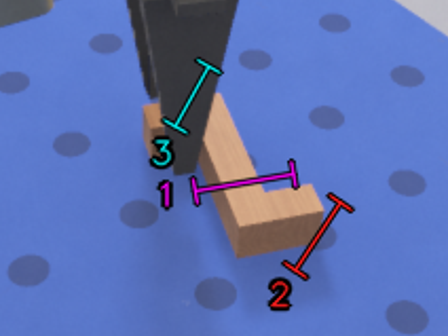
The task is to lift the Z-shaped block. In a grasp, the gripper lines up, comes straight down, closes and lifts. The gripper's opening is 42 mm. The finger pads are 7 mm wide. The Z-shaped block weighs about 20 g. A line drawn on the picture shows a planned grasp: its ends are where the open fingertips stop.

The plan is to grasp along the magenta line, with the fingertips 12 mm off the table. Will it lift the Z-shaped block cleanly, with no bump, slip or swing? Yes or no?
Yes
